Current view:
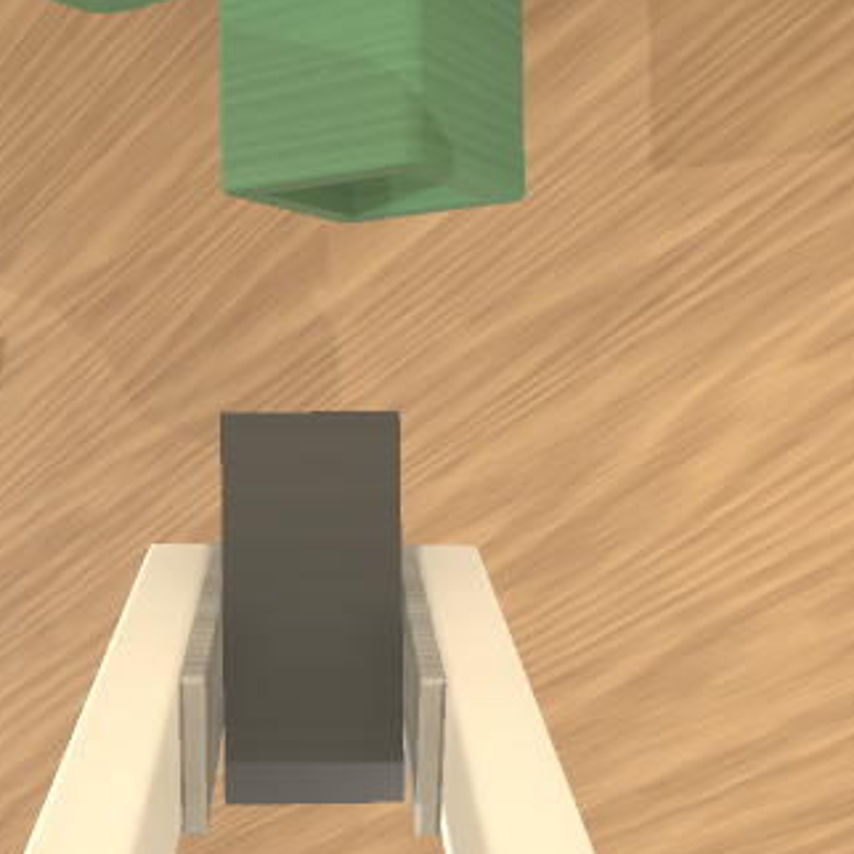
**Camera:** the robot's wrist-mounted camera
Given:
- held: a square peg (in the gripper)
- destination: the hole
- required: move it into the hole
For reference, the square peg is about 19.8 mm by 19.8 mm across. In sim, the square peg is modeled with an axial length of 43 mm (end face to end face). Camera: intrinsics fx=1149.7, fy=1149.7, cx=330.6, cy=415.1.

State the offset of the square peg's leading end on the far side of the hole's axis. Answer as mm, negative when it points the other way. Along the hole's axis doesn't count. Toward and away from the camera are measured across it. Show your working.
Tip at x=310, y=412, hole at x=376, y=197
Gap along the axis ≈ 28.1 mm
Pushed straight in, it lands at x=307, y=176
Its miss has a component of 21.7 px toward the camera
Scale that way ≈ 1.64 px/mm
Offset = 21.7 / 1.64 = 13.2 mm
Answer: -13.2

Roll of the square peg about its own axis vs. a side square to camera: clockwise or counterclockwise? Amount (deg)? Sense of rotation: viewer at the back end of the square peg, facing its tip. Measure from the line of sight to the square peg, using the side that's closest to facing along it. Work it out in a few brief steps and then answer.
Across its tip, its midline runs from x=227, y=413 to x=393, y=411
Square to the camera, that would run from x=227, y=413 to x=393, y=411
So it's rolled about 0°
Answer: 0°

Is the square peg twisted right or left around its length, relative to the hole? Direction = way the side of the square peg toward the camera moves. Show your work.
Across its tip, its midline runs from x=227, y=413 to x=393, y=411
Matched to the hole, that would run from x=245, y=413 to x=381, y=411
So it's rolled about 35° right
Answer: Right

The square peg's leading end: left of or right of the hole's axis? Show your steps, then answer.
Tip at x=310, y=412, hole at x=376, y=197
Gap along the axis ≈ 28.1 mm
Pushed straight in, it lands at x=307, y=176
Its miss has a component of 68.5 px left
Scale that way ≈ 8.02 px/mm
Offset = 68.5 / 8.02 = 8.5 mm
Answer: Left

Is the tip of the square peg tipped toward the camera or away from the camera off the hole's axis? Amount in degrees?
0°

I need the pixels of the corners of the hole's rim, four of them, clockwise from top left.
x=264, y=194, x=404, y=172, x=484, y=199, x=353, y=217

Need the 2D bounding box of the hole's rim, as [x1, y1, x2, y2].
[264, 172, 484, 217]

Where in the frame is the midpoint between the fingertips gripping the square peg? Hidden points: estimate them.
x=313, y=603

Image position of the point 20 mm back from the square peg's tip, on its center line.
x=312, y=581

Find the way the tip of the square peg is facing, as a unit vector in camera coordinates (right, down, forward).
[-0.01, -1.00, 0.01]

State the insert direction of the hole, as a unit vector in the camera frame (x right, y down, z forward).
[-0.01, -1.00, 0.01]
